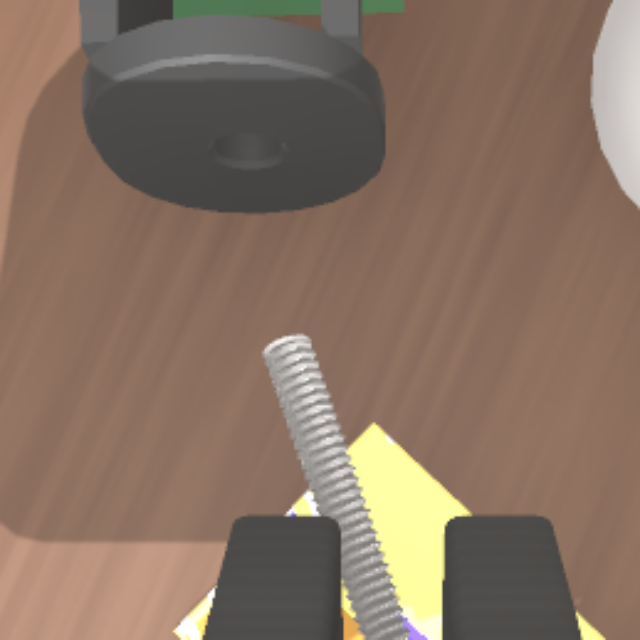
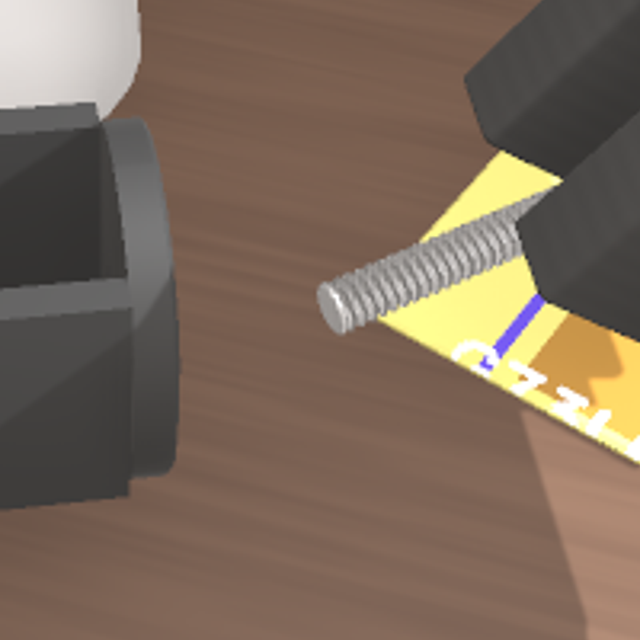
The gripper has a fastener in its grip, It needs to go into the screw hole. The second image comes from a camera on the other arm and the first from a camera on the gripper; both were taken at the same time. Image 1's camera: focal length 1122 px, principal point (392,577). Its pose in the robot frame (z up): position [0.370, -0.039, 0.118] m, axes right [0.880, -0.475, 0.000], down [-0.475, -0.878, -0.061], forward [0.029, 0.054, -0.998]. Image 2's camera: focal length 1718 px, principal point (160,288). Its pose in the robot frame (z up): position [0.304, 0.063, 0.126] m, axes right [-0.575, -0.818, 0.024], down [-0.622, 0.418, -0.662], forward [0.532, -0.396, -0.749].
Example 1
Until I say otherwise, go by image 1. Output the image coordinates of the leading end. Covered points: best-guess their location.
(285,345)
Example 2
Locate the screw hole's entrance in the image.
(247,151)
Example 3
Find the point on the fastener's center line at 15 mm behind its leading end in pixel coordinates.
(335,488)
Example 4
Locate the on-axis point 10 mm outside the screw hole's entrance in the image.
(250,258)
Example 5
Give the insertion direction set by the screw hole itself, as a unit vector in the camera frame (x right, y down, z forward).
[-0.03, -1.00, 0.06]
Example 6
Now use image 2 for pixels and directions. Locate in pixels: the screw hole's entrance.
(154,297)
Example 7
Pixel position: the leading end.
(329,310)
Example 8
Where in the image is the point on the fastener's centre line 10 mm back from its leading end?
(427,268)
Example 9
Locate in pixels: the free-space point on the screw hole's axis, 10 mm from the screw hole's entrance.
(271,286)
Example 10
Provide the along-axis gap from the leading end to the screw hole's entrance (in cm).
1.62
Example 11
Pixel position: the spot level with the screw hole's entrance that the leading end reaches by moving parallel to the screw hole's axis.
(148,327)
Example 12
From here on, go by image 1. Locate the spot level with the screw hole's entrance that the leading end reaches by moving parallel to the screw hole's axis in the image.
(282,182)
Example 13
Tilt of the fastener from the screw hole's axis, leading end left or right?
left
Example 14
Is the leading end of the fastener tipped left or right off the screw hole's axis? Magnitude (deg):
17 degrees left
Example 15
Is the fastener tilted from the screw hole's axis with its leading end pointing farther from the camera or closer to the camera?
farther
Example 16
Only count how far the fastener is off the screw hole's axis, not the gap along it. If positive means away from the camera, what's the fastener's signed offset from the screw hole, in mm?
+6.5 mm
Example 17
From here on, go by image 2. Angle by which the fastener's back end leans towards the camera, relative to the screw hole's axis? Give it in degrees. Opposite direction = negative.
-7
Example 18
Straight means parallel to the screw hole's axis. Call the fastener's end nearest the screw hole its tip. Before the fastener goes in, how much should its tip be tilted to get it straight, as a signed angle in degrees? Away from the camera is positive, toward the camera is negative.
+7°
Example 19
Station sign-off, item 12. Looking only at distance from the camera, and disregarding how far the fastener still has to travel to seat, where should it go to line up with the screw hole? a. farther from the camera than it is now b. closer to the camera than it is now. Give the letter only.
b
